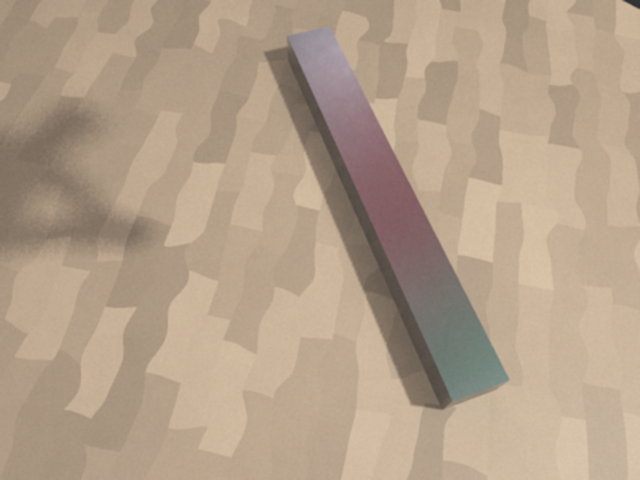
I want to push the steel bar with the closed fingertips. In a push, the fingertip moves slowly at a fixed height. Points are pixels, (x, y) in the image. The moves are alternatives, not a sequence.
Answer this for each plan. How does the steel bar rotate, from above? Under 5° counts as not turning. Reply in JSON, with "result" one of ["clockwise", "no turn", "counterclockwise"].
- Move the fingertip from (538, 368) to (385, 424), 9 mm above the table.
{"result": "clockwise"}
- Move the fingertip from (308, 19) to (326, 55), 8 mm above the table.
{"result": "no turn"}
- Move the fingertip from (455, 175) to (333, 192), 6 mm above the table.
{"result": "counterclockwise"}
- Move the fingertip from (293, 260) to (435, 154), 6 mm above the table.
{"result": "counterclockwise"}
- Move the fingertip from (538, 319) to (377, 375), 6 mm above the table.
{"result": "clockwise"}
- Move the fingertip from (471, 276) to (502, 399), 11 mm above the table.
{"result": "no turn"}
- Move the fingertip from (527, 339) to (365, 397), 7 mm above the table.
{"result": "clockwise"}
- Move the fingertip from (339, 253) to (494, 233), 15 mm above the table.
{"result": "counterclockwise"}
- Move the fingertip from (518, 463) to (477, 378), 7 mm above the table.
{"result": "no turn"}
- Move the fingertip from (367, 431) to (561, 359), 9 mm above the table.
{"result": "counterclockwise"}
